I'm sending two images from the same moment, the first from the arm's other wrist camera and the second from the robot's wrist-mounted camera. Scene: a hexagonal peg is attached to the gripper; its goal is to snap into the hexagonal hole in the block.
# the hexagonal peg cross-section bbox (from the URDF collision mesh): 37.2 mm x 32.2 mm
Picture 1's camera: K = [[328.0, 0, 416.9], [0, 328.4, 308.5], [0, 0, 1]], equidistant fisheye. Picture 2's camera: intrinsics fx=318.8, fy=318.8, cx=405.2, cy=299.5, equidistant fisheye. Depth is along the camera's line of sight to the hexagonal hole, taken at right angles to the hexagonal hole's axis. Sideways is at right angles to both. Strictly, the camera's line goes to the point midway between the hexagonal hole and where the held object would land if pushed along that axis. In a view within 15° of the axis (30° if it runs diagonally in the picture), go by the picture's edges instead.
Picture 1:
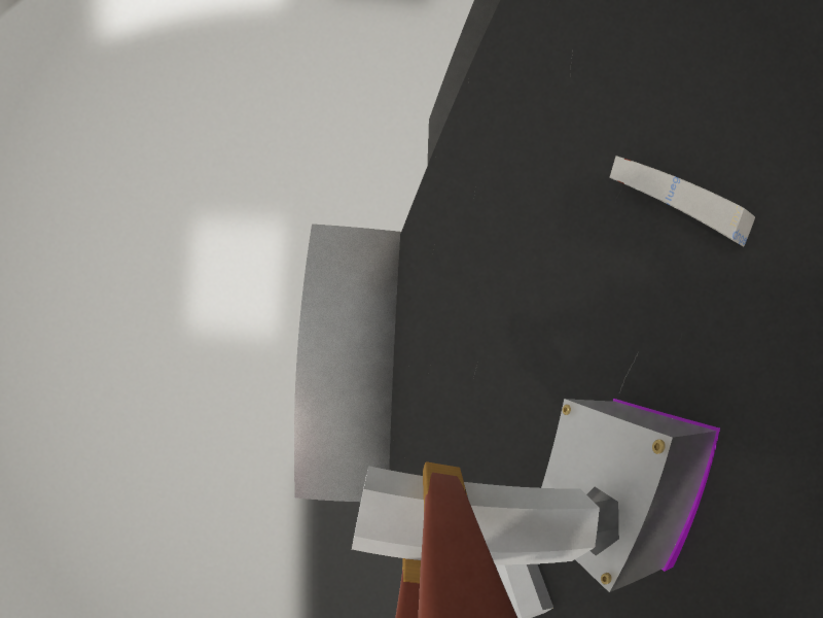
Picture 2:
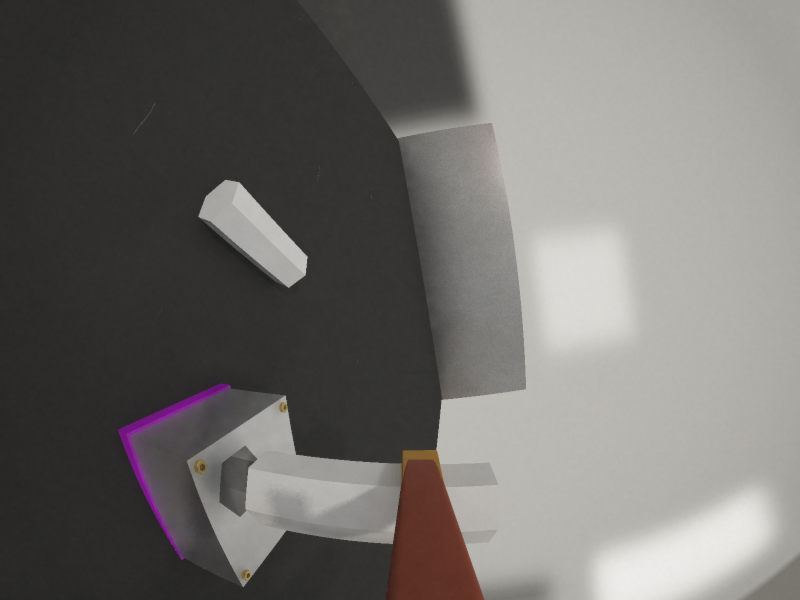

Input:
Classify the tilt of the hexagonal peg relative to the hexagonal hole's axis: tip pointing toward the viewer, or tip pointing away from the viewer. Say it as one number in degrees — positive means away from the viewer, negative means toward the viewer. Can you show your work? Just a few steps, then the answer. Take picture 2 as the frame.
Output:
If it were straight, the hexagonal peg would be seen about 57° from end-on
It's seen about 64° from end-on
Its rear end leans 64 - 57 = 7° away from the viewer, so its tip points toward the viewer
Answer: -7

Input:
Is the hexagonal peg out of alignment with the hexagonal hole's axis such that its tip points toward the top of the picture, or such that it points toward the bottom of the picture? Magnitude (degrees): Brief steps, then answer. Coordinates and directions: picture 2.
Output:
Tip at (263, 487)
50 mm back along its center line: (368, 502)
If it were straight, that would be at (365, 507)
The difference has a component of 5.5 px toward the top of the picture
At about 2.22 px/mm, that's 5.5 / 2.22 = 2.5 mm
Its rear end leans asin(2.5 / 50) = 3° that way, so its tip points toward the bottom of the picture
Answer: Down, 3 degrees

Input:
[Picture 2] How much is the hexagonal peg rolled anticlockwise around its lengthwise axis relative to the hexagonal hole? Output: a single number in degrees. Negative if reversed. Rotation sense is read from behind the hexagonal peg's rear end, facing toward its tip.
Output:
-4

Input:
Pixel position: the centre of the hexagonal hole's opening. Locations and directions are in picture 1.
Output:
(595, 521)

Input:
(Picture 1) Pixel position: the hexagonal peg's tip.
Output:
(576, 525)

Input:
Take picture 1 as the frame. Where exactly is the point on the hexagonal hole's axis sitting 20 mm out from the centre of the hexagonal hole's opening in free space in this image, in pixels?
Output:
(565, 527)

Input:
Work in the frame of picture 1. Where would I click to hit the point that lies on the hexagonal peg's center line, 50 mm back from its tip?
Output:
(481, 524)

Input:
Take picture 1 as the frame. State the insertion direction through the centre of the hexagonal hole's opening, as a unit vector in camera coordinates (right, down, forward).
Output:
[0.97, 0.18, 0.18]

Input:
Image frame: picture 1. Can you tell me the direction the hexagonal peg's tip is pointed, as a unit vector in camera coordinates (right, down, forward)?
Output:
[0.97, 0.22, 0.05]

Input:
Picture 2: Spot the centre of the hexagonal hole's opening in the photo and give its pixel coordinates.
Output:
(242, 481)

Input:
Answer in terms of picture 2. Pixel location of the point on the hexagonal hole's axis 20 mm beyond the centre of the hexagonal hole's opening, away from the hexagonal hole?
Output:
(275, 491)

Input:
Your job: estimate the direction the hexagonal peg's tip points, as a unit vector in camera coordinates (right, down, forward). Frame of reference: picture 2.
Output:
[-1.00, -0.01, 0.05]

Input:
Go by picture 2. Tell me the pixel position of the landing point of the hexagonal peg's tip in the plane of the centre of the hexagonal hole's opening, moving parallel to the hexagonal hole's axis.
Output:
(242, 481)

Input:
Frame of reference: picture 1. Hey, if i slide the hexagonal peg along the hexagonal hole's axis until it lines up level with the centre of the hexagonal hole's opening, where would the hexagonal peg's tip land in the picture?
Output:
(595, 521)
